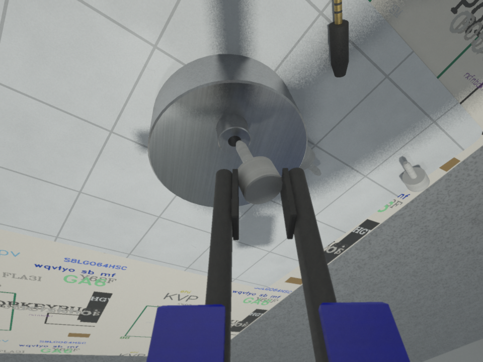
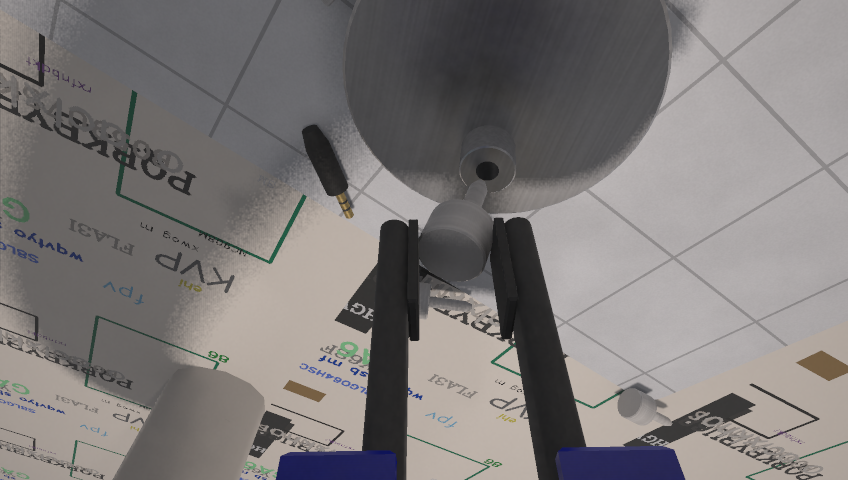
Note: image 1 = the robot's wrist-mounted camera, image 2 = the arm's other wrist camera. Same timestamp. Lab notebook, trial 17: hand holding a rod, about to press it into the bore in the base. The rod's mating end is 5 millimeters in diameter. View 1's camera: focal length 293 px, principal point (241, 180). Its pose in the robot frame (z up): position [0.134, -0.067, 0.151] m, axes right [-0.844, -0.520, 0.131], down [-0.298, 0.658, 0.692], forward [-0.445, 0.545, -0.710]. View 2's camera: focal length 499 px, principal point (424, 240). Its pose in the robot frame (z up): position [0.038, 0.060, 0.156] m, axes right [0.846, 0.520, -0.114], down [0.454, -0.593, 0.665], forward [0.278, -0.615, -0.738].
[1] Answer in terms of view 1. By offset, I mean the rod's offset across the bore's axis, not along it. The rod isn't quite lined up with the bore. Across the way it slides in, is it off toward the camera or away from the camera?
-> toward
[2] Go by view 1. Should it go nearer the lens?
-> No
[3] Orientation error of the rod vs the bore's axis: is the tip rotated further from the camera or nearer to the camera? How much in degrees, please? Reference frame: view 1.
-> nearer, 3°
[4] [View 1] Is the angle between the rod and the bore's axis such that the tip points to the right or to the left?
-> left
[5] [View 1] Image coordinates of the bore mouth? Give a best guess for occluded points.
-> (234, 141)
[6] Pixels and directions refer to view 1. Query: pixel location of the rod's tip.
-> (239, 143)
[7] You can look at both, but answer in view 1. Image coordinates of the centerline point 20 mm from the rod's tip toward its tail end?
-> (254, 172)
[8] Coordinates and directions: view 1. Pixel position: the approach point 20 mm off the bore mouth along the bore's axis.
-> (240, 169)
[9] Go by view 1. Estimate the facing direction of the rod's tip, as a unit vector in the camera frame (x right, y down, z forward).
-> [-0.32, -0.68, 0.66]
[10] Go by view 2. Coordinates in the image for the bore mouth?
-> (487, 171)
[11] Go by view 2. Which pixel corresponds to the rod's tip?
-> (480, 183)
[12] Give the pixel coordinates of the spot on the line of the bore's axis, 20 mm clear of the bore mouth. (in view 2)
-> (485, 217)
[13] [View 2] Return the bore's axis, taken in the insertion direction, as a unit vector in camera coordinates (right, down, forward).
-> [0.11, -0.66, 0.74]
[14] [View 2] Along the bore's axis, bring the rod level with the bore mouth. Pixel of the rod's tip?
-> (481, 175)
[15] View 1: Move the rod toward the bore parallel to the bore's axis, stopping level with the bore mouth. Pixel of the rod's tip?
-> (238, 138)
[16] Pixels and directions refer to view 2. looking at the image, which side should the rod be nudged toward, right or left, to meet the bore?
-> right
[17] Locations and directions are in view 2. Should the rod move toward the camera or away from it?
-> toward
